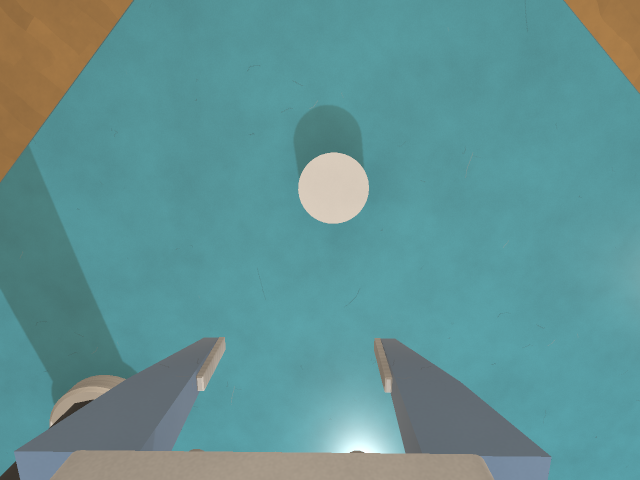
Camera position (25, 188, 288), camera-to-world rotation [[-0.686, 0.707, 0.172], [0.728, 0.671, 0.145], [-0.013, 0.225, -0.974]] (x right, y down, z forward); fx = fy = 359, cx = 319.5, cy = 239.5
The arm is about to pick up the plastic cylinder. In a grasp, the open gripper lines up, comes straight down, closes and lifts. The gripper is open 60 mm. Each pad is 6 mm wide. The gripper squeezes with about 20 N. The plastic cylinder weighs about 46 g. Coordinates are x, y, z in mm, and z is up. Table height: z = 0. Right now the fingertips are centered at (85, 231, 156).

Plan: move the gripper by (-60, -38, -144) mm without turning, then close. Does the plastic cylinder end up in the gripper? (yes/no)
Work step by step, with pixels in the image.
Open fingertips: (288, 162) and (368, 162)
Their height above the table: 12 mm
Way in: clear.
The fingers overlap it by 12 mm from their tips.
They only catch its edge, so the first finger pushes it aside.
Answer: no
